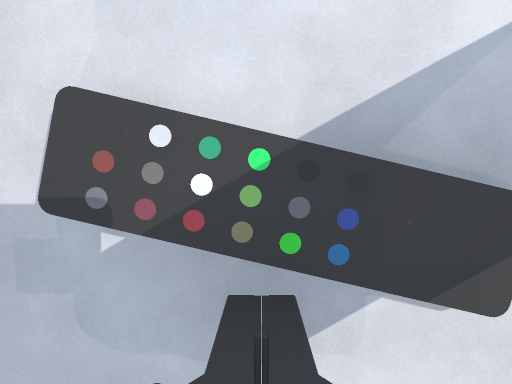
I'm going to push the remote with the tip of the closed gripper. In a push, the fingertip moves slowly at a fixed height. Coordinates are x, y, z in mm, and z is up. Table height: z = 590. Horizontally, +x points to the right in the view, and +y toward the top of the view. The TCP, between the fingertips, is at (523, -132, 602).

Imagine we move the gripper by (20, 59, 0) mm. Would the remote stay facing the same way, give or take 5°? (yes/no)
no
